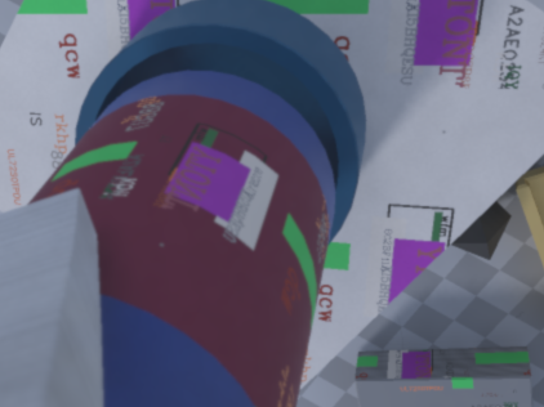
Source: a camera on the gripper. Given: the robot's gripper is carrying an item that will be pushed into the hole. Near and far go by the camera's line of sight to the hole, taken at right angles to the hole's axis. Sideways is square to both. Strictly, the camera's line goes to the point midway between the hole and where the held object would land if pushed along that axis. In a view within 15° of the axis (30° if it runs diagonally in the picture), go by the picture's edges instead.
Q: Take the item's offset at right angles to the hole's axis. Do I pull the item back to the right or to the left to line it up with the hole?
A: left

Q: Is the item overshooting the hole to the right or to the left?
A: right
